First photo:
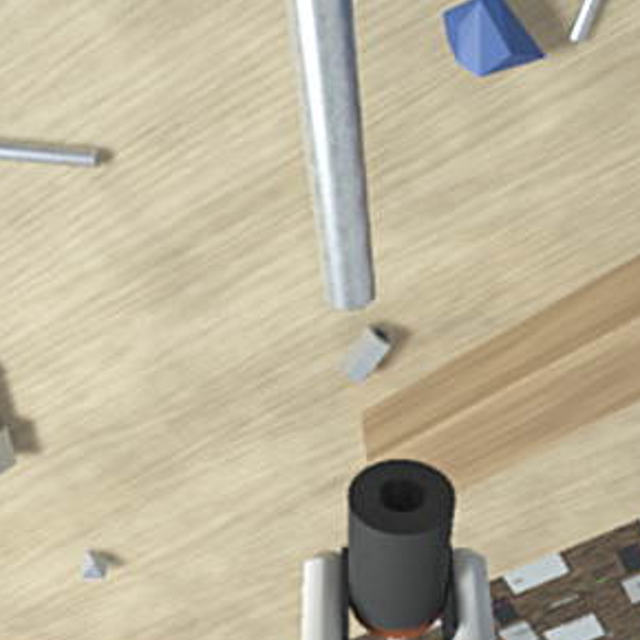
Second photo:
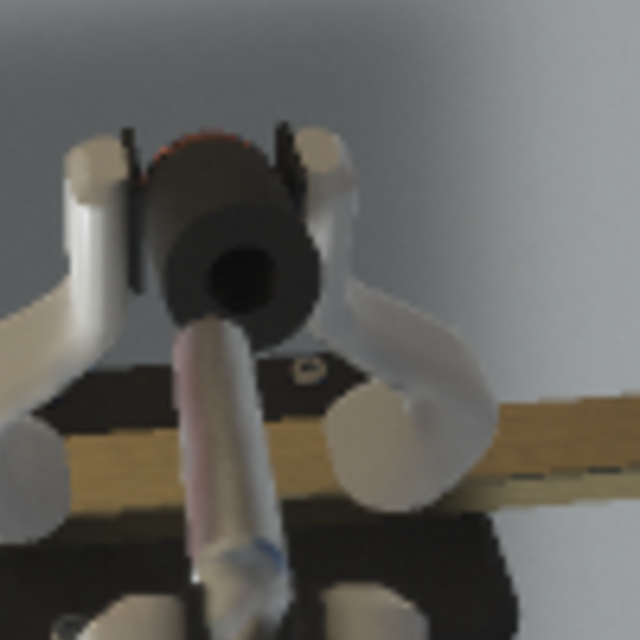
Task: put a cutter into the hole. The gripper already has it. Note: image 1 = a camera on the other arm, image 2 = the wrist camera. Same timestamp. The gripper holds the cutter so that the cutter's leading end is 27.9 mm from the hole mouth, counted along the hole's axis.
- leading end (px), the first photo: (351, 300)
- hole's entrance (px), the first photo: (401, 494)
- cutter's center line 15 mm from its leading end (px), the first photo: (337, 172)
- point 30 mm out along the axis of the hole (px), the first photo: (411, 304)
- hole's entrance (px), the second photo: (243, 280)
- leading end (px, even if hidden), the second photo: (211, 350)
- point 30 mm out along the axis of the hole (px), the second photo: (299, 409)
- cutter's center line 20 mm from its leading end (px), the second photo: (225, 461)
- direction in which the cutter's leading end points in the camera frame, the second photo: [-0.10, -0.38, 0.92]
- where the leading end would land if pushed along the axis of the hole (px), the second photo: (170, 236)
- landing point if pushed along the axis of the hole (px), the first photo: (353, 472)
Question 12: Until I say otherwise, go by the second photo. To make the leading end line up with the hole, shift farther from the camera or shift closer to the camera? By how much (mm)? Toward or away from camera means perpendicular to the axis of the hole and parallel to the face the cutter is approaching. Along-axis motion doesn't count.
6.8 mm farther
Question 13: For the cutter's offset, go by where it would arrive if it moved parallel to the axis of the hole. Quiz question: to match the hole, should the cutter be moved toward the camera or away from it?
Away from it
